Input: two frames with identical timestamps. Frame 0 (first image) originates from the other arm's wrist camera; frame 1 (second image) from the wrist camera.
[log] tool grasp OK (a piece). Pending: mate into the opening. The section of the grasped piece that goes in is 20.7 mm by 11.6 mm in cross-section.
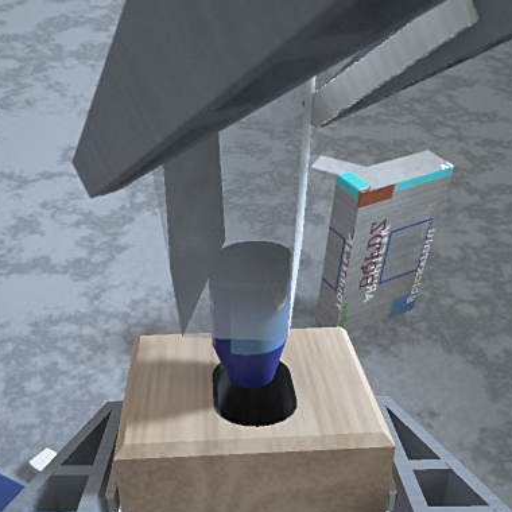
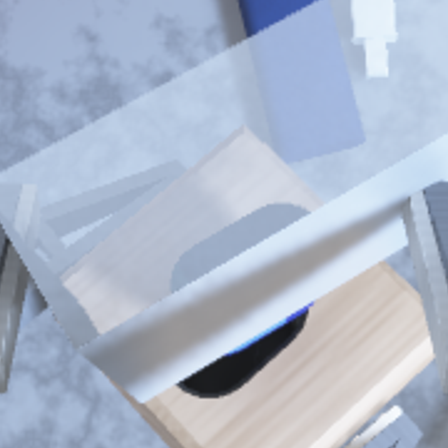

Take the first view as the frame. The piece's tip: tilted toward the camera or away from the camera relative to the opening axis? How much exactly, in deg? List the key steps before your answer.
If it were straight, the piece would be seen about 60° from end-on
It's seen about 60° from end-on
Its rear end leans 60 - 60 = 0°
Final answer: 0°
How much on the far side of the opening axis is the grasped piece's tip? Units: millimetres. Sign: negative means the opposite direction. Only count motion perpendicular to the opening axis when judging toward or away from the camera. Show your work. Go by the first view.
The first view: tip at (252, 367), opening at (253, 387)
The second view: tip at (245, 311), opening at (234, 326)
Let g be the gap along the axis, d the offset away from the first view's camera, and s the offset to the right in the first view
s ≈ -0.1 mm
In the first view it looks 3.4 mm out along the axis: 0.85 g + 0.53 d = 3.4
In the second view it looks 1.4 mm across the axis (right is positive): 0.73 d + 0.69 s = 1.4
Solving: g = 2.7 mm, d = 2.0 mm
Final answer: 2.0
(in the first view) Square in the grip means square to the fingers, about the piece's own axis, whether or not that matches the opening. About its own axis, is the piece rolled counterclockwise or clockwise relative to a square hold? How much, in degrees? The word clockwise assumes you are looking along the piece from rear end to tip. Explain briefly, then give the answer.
Across its tip, its midline runs from (230, 366) to (274, 368)
Square in the fingers, that would run from (235, 361) to (270, 374)
So it's rolled about 32° counterclockwise
Final answer: counterclockwise, 32°
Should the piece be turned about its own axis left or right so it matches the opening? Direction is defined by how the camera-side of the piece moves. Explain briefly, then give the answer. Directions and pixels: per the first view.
Across its tip, its midline runs from (230, 366) to (274, 368)
Matched to the opening, that would run from (230, 368) to (274, 366)
So it's rolled about 11° left
Final answer: right
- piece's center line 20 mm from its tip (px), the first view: (250, 252)
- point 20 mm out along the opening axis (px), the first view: (252, 275)
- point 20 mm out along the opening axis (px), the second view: (237, 280)
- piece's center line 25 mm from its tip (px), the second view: (253, 246)
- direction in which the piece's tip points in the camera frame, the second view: [0.02, 0.39, 0.92]
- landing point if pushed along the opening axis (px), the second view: (245, 317)
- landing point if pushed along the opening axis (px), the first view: (252, 381)
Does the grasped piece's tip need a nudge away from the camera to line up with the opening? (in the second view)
no
